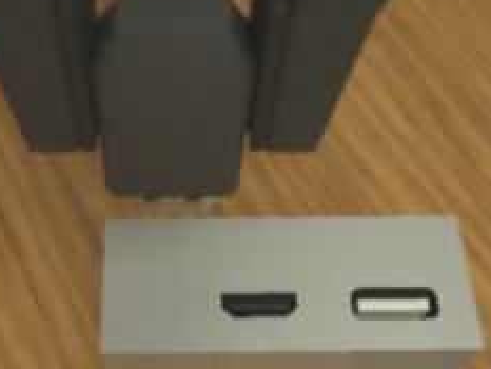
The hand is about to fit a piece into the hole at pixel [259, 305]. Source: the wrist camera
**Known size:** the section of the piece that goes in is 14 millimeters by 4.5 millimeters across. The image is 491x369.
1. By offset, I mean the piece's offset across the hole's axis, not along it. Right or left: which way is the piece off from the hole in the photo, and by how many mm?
Left, 17 mm
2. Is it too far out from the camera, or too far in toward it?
Too far out from the camera, 2 mm.
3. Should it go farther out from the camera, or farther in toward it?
Farther in toward the camera, 2 mm.
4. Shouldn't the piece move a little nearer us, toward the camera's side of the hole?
Yes
